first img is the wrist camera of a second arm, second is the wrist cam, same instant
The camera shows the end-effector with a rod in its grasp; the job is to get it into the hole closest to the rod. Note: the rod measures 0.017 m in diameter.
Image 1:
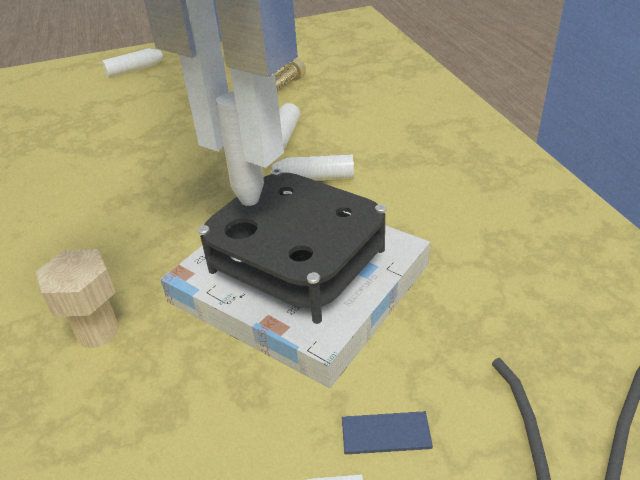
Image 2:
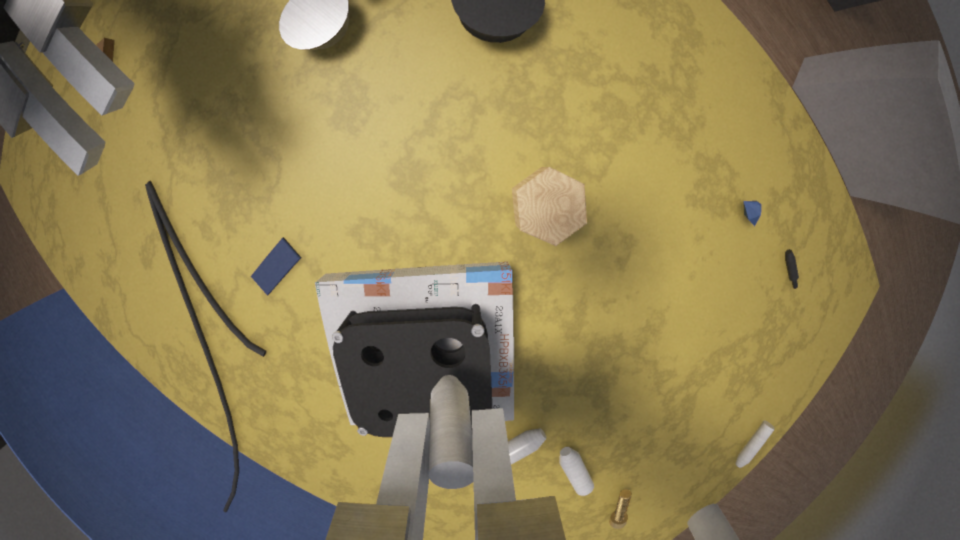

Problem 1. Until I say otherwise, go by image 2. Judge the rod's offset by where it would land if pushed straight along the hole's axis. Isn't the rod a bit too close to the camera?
No
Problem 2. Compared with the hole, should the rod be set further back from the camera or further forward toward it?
Further forward
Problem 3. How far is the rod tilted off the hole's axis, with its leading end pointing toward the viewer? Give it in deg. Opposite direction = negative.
3
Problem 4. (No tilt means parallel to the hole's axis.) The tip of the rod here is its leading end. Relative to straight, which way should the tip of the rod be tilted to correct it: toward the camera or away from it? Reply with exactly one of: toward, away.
away
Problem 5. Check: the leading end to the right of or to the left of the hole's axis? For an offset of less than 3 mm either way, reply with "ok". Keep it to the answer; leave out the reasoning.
ok
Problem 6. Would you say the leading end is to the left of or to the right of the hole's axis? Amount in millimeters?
right, 1 mm
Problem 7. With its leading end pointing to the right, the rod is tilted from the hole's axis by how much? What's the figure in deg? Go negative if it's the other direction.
-3
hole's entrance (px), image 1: (240, 228)
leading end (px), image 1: (249, 201)
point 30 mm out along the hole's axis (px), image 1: (232, 180)
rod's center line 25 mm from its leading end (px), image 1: (243, 158)
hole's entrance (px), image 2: (447, 353)
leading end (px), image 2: (449, 382)
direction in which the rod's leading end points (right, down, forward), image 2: [-0.09, -0.35, 0.93]
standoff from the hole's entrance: 11 mm
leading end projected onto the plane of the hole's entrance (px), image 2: (449, 369)
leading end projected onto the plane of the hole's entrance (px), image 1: (252, 218)
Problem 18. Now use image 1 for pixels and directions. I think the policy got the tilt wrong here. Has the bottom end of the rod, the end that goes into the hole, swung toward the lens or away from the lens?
toward
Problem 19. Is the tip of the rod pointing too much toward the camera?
Yes
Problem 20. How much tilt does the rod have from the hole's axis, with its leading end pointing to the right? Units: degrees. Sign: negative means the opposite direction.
-1
